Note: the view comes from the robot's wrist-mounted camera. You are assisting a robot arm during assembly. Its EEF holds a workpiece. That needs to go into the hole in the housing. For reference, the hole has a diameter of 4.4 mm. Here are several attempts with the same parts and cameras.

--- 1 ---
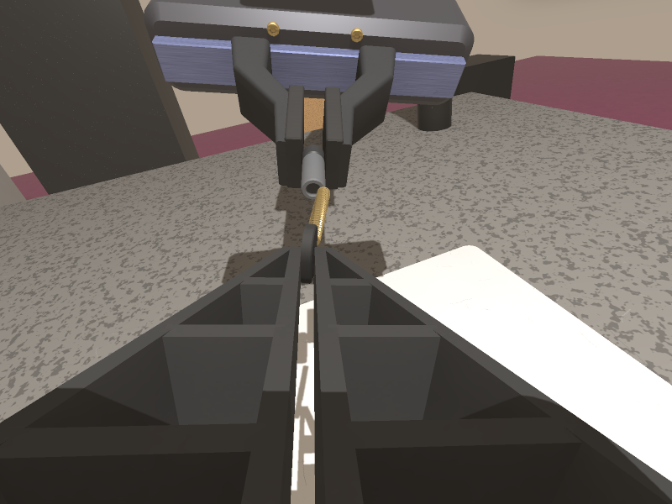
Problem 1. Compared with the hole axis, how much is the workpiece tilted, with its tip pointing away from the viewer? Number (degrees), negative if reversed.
+0.8
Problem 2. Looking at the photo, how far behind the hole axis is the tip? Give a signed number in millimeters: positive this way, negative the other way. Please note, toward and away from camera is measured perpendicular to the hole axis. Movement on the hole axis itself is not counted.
-1.2
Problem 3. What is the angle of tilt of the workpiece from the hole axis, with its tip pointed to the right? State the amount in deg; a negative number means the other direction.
+8.4
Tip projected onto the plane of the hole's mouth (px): (323, 186)

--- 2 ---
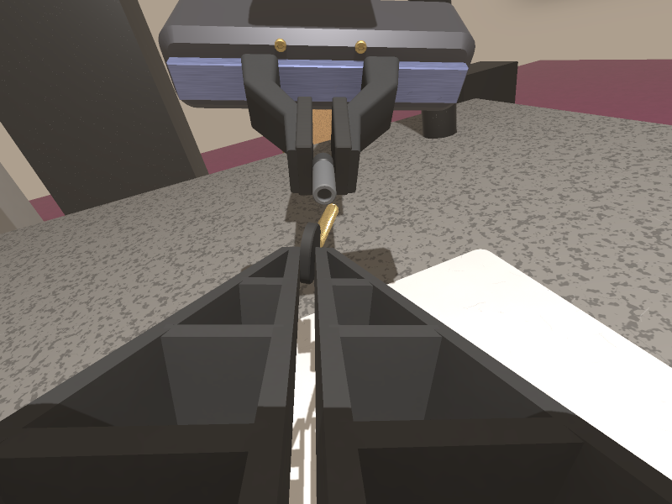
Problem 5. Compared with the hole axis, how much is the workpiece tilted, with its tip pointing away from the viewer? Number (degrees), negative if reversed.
+11.5
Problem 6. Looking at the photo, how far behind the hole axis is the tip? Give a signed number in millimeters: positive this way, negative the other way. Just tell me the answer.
+1.8
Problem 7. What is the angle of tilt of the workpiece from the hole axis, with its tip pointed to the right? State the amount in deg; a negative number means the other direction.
+12.8
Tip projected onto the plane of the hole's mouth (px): (331, 199)

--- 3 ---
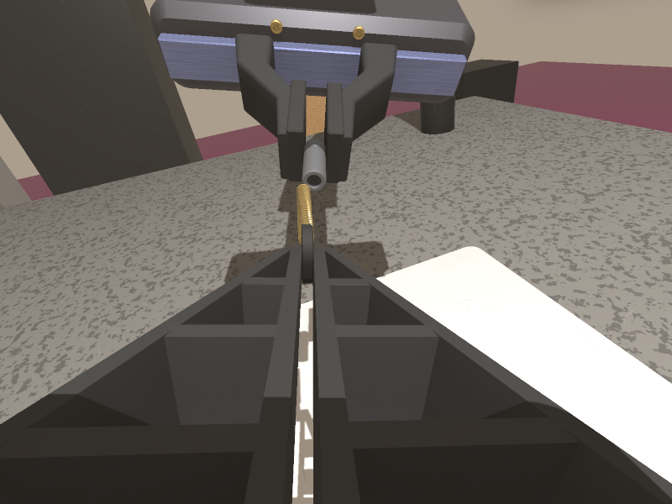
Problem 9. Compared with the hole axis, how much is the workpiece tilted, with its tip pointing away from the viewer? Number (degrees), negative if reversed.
-1.5
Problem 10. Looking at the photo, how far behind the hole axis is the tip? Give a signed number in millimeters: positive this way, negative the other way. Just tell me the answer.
-0.8
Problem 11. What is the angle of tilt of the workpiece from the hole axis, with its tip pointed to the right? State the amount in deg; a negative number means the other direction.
-3.8
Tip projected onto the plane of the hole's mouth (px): (304, 178)

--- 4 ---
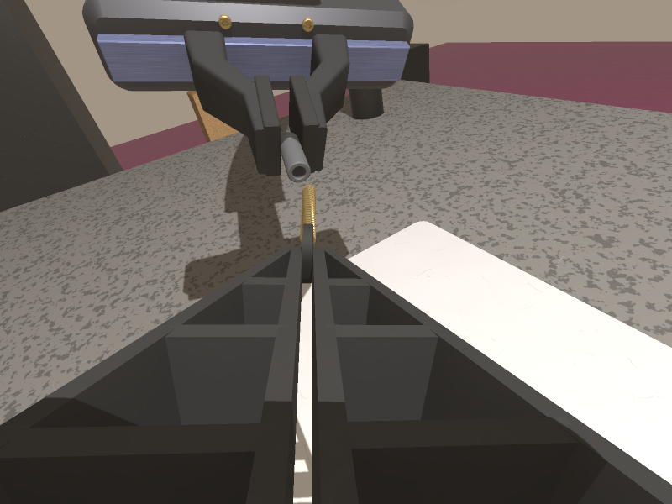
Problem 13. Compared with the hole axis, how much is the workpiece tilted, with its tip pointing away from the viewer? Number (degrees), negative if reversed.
+3.5
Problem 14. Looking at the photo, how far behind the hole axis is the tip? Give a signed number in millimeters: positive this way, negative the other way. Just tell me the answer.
-0.4
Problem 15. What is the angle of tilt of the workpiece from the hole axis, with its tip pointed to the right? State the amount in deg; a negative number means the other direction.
+11.4
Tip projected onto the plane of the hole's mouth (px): (301, 170)

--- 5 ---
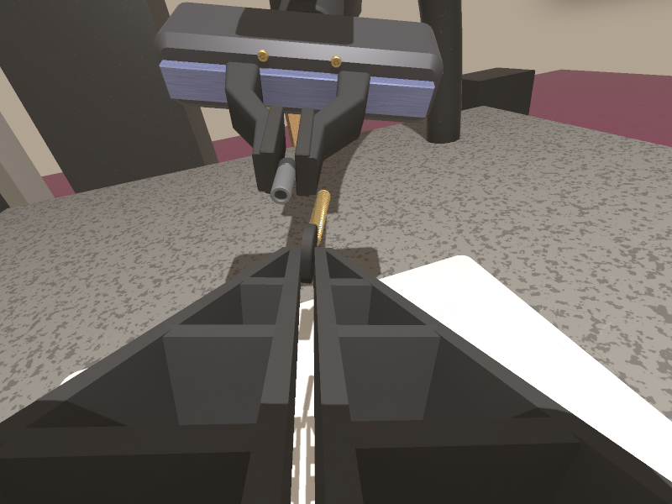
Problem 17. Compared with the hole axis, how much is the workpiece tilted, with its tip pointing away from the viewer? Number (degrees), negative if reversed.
+0.8
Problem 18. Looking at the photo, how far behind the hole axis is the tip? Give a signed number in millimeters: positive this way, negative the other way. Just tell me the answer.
-14.3
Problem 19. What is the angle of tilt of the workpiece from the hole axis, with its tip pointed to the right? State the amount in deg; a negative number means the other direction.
+5.3
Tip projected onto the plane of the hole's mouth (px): (325, 167)

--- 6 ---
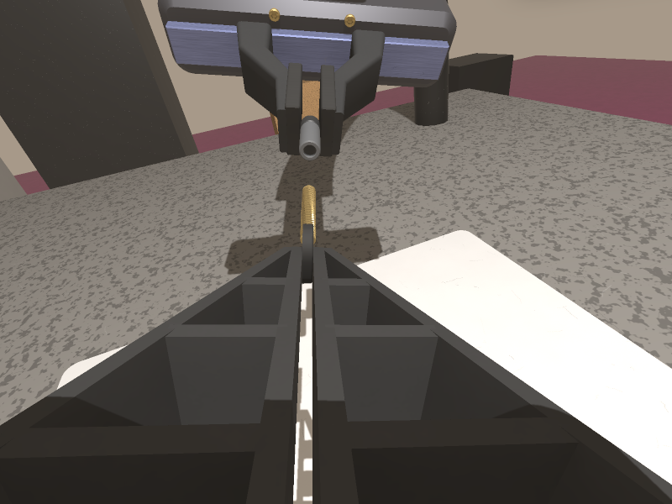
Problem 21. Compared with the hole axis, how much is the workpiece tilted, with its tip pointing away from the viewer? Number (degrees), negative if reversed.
0.0
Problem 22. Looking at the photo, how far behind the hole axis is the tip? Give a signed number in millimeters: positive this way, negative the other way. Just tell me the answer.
0.0
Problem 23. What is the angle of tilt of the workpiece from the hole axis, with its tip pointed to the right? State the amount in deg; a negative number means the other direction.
0.0
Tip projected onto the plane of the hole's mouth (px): (309, 151)

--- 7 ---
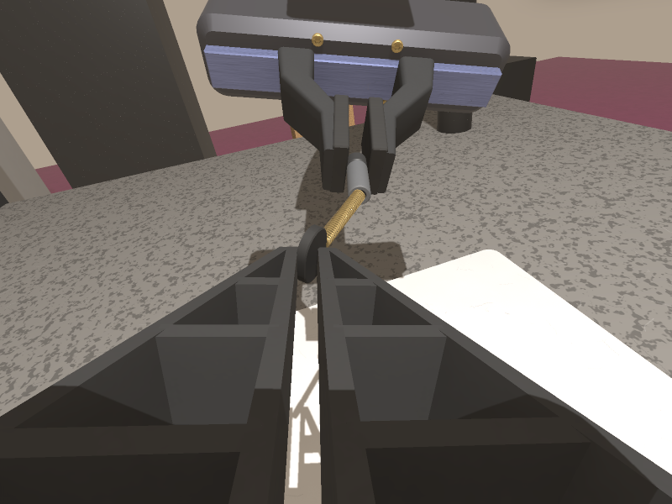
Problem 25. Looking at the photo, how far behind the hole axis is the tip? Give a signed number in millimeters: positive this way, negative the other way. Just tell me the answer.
-7.2
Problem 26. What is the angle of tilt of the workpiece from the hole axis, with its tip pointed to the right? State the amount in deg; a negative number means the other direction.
+26.6
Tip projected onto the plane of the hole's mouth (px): (357, 176)
